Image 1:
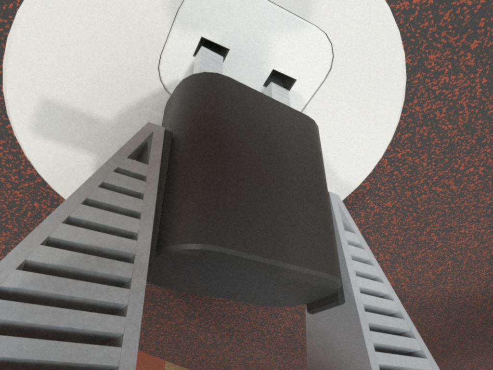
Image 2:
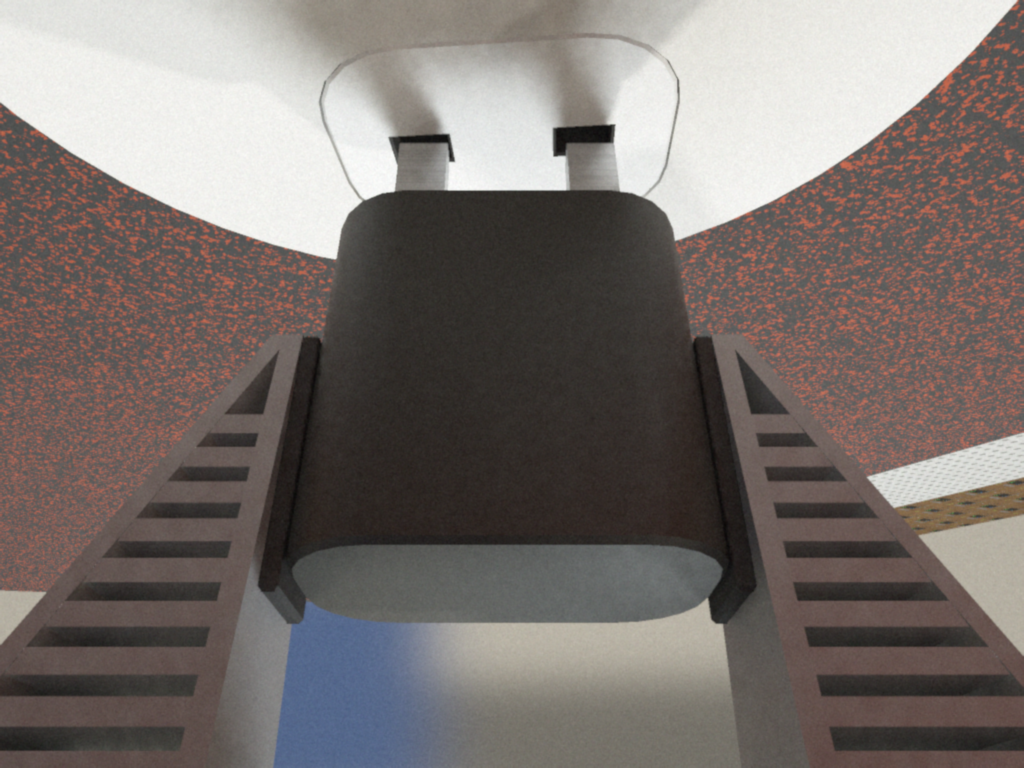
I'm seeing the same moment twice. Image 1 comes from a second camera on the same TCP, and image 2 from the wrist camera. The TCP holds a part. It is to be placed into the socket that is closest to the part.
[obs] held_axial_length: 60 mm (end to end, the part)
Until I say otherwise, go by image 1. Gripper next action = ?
Tilt the part's rear end 7.3 degrees right and 9.3 degrees to the near side, pivoting on its tip. Roll it 3.9 degrees counterclockwise, as seen from its rear end. Move the part 1.0 mm right. Then guide it straight in.
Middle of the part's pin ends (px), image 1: (244, 73)
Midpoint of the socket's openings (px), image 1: (247, 68)
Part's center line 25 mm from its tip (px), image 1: (244, 142)
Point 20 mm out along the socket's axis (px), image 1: (255, 109)
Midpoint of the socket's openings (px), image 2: (502, 145)
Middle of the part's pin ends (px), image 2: (507, 153)
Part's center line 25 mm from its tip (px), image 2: (507, 296)
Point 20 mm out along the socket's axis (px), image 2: (504, 273)
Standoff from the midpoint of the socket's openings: 2.0 mm
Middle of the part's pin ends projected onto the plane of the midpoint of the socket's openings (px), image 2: (507, 141)
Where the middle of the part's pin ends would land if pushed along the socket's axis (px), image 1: (243, 70)
